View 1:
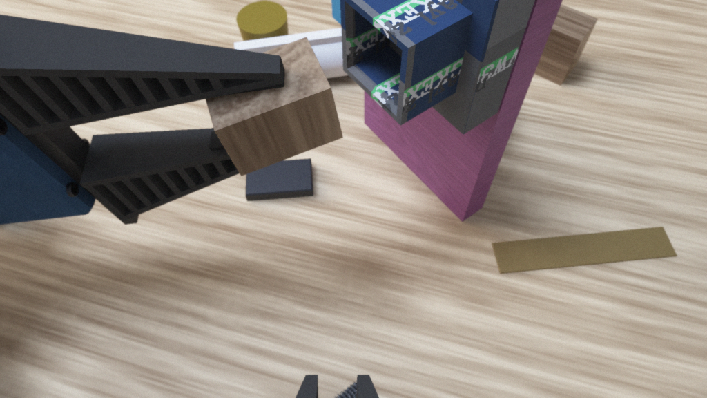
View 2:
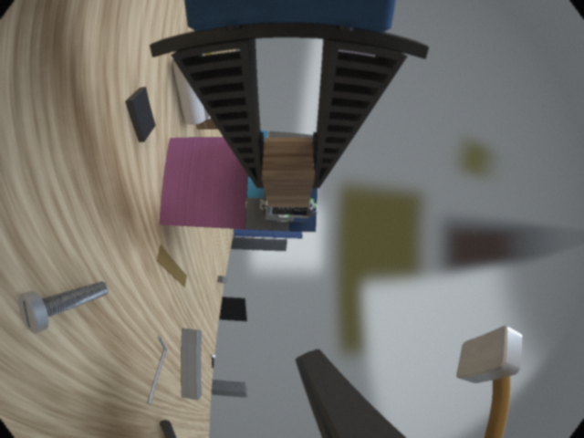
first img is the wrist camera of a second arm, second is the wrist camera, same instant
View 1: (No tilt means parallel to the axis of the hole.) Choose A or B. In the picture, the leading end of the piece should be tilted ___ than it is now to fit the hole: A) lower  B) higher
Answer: B
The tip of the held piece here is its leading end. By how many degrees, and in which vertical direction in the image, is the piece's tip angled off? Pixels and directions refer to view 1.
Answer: 8° down
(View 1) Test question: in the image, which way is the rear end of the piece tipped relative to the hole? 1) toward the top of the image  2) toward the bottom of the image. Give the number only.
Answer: 1
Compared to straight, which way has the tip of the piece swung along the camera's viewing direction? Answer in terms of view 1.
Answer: Toward the camera
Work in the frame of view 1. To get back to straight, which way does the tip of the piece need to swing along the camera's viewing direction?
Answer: Away from the camera
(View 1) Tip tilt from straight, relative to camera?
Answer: 16° toward the camera.
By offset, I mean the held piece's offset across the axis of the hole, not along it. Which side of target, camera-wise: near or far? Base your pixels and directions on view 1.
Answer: Far.
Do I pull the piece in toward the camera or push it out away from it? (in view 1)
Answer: Pull it in toward the camera, 4 mm.
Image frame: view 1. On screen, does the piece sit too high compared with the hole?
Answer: No
